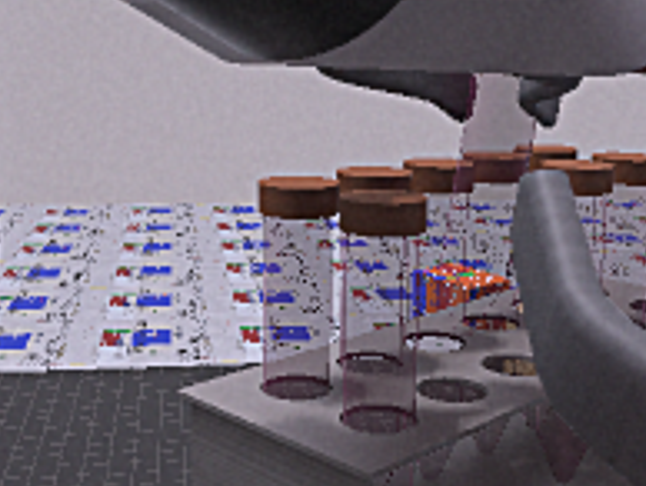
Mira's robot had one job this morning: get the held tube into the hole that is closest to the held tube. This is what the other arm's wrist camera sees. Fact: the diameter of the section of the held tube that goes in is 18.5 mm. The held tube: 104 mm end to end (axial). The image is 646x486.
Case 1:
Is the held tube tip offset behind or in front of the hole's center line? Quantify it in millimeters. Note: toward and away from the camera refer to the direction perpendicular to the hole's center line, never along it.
Hard to tell from this view: somewhere between 1.0 mm in front and 11.0 mm behind. I'd look again from closer, or from another side.

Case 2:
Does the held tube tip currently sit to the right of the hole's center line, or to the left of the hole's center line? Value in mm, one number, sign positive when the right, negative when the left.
2.4
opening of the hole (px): [451, 389]
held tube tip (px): [462, 333]
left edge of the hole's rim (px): [415, 387]
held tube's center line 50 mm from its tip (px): [493, 157]
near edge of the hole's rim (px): [451, 402]
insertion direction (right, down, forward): [-0.01, 0.99, 0.13]
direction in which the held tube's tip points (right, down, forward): [-0.14, 0.97, 0.20]
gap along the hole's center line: 16.1 mm
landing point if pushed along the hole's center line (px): [460, 389]
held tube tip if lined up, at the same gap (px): [453, 333]
